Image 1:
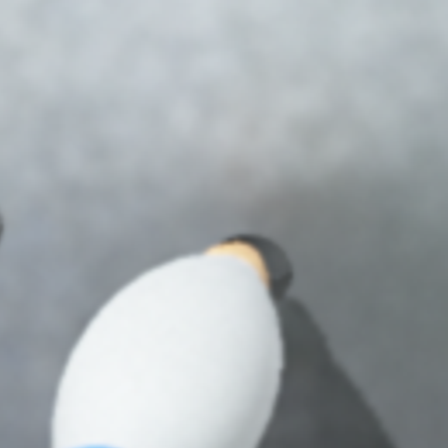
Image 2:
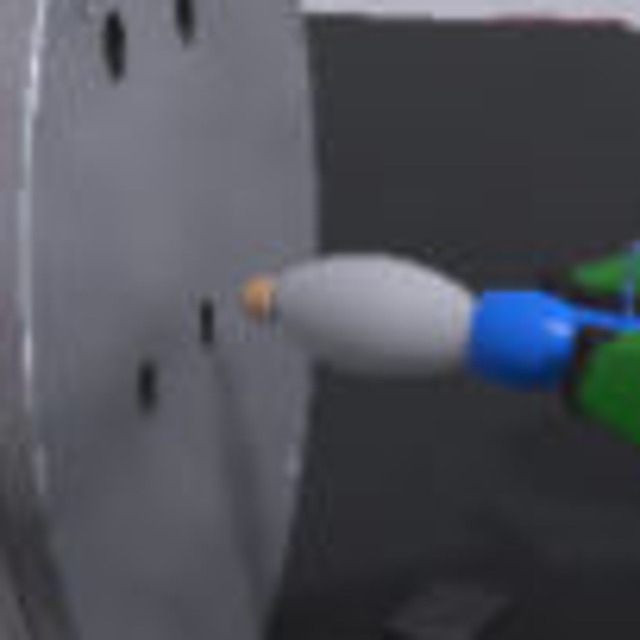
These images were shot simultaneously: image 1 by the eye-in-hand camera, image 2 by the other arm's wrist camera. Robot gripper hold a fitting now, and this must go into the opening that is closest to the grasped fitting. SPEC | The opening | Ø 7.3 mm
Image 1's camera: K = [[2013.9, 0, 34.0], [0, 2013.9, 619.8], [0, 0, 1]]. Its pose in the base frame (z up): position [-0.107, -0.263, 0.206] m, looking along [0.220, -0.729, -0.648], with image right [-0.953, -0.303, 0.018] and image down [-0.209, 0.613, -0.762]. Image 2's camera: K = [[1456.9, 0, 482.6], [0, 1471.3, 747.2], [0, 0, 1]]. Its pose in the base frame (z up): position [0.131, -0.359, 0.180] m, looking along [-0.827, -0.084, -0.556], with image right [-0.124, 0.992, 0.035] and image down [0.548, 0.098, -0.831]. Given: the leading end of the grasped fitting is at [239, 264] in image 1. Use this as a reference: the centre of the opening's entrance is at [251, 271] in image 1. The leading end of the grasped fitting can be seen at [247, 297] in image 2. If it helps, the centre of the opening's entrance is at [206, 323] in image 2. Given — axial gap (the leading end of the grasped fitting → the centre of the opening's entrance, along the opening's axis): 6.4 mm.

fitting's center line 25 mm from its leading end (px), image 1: [149, 427]
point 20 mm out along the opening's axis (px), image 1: [198, 386]
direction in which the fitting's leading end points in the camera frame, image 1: [0.36, -0.64, 0.68]
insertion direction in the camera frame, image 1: [0.30, -0.61, 0.73]
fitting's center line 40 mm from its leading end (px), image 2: [513, 338]
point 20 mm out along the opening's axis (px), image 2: [338, 334]
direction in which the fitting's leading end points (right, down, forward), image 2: [-0.98, -0.18, 0.10]
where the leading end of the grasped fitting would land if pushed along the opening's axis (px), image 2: [204, 294]
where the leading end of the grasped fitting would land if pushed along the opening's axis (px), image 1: [256, 230]

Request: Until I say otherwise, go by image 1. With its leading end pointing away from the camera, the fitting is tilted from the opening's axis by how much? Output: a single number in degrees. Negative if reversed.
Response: -4

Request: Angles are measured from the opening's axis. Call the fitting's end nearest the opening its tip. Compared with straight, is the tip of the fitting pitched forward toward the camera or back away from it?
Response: The tip is pitched forward toward the camera.

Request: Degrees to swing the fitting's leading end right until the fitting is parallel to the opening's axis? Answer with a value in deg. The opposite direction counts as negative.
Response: -2

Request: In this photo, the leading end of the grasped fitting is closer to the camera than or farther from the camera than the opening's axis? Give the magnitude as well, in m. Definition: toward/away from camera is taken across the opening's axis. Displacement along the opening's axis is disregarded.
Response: closer, 0.004 m

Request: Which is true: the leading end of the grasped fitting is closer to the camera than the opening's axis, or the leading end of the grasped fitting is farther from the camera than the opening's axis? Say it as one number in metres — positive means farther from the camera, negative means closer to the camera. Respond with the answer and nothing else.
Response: -0.004
